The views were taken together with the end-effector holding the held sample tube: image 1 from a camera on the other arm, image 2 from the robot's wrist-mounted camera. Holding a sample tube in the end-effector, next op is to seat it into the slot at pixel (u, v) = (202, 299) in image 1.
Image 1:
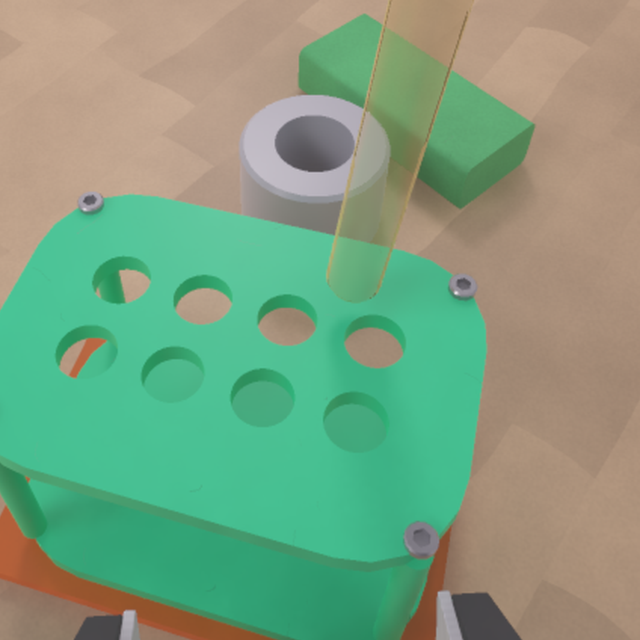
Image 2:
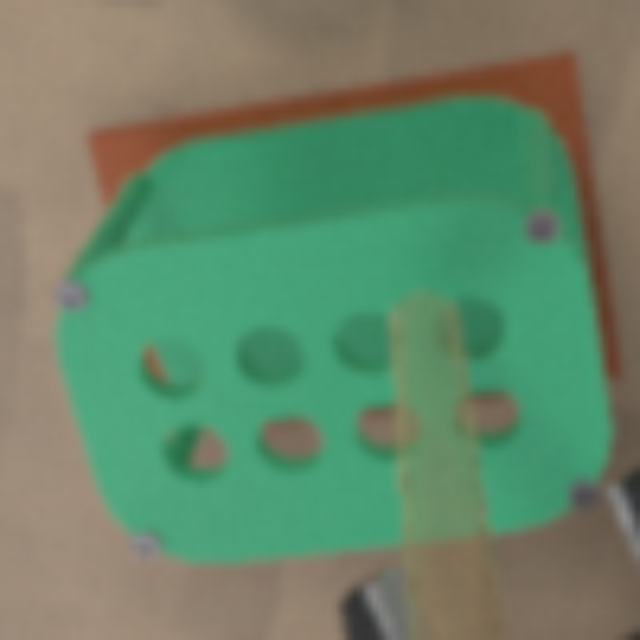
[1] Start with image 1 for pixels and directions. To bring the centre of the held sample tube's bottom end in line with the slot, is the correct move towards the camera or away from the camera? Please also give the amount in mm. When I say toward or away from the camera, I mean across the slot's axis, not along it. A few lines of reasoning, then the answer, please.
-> Image 1: tip at (353, 281), slot at (202, 299)
Image 2: tip at (424, 318), slot at (269, 356)
Let g be the gap along the axis, d the offset away from image 1's camera, and s the offset to the right in image 1
s ≈ 25.3 mm
In image 1 it looks 0.3 mm out along the axis: 0.57 g + 0.81 d - 0.12 s = 0.3
In image 2 it looks -11.3 mm out along the axis: 0.48 g - 0.65 d - 0.59 s = -11.3
Solving: g = 6.7 mm, d = -0.6 mm
Answer: away, 0.6 mm
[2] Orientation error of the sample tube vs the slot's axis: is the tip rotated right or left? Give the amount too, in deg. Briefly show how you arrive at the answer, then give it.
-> Tip at (353, 281)
50 mm back along its center line: (413, 60)
If it were straight, that would be at (383, 42)
The difference has a component of 28.9 px right
At about 8.26 px/mm, that's 28.9 / 8.26 = 3.5 mm
Its rear end leans asin(3.5 / 50) = 4° that way, so its tip points left
Answer: left, 4 degrees
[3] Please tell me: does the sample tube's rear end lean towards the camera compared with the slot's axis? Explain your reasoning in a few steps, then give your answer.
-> Tip at (353, 281)
50 mm back along its center line: (413, 60)
If it were straight, that would be at (383, 42)
The difference has a component of 16.5 px towards the camera
At about 5.34 px/mm, that's 16.5 / 5.34 = 3.1 mm
Its rear end leans asin(3.1 / 50) = 4° that way, so its tip points away from the camera
Answer: yes
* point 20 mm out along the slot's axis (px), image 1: (195, 225)
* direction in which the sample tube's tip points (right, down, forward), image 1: [-0.06, 0.61, 0.79]
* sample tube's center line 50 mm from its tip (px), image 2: (445, 526)
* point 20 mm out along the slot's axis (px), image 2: (249, 424)
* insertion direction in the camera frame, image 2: [0.09, -0.30, 0.95]
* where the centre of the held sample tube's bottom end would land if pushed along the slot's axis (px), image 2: (426, 297)
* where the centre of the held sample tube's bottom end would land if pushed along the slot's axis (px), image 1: (350, 304)
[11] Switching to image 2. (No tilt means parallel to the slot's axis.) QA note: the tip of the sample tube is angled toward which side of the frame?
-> Left
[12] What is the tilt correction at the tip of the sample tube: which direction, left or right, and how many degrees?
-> Right, 5°
